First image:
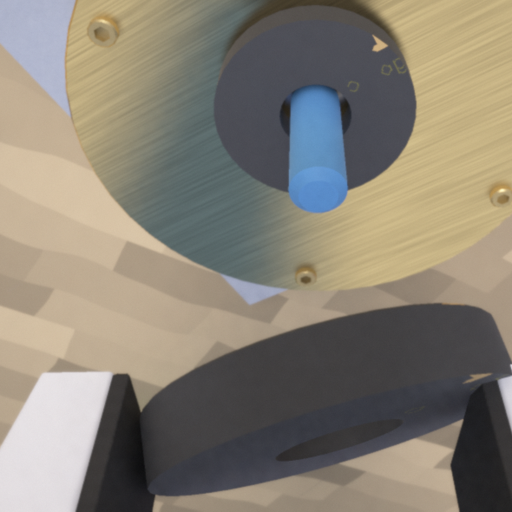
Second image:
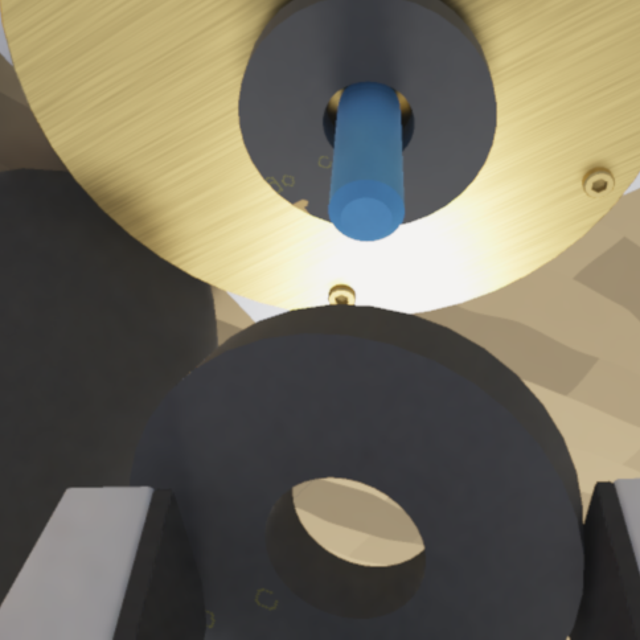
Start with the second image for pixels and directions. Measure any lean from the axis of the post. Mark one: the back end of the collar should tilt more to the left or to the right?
right
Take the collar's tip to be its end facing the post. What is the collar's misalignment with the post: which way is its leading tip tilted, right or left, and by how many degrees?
Right, 14 degrees
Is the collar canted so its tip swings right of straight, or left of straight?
Right
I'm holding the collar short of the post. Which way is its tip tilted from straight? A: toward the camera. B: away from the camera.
B
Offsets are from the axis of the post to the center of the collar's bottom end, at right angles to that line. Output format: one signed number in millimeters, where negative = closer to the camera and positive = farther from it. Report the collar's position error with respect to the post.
6.0
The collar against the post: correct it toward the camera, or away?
toward the camera
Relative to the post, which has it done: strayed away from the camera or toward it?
away
